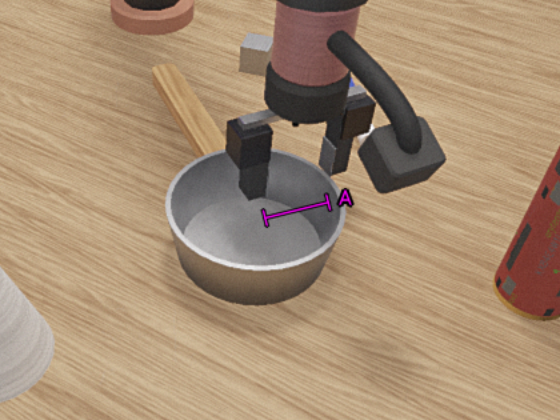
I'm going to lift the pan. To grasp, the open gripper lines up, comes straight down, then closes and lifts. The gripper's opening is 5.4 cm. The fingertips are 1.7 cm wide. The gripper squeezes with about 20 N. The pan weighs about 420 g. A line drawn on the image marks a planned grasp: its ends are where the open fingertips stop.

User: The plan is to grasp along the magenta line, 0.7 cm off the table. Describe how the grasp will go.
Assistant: It swings in the fingers, since they grip too far from its center of mass.
